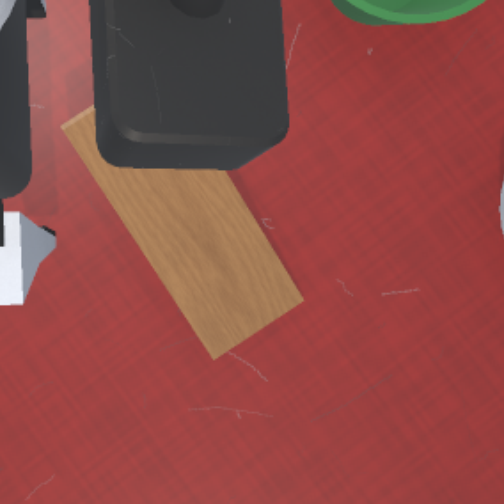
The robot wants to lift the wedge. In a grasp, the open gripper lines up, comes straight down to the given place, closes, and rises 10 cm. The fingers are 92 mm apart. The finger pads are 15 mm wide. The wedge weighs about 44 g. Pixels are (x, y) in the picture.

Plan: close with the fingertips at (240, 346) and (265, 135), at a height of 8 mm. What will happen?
It slips out of the fingers as they lift.
